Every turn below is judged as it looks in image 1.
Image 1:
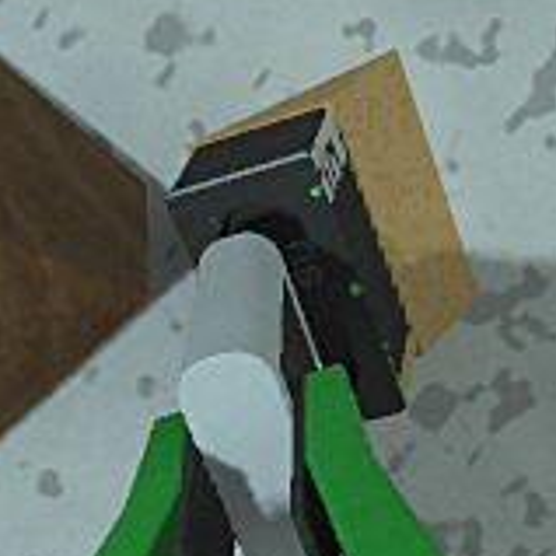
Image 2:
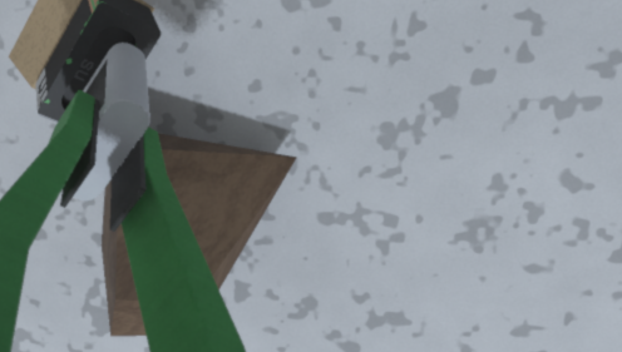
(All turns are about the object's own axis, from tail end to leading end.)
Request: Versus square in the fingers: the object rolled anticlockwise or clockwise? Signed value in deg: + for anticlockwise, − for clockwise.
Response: 0
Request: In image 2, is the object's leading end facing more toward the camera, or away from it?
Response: Away
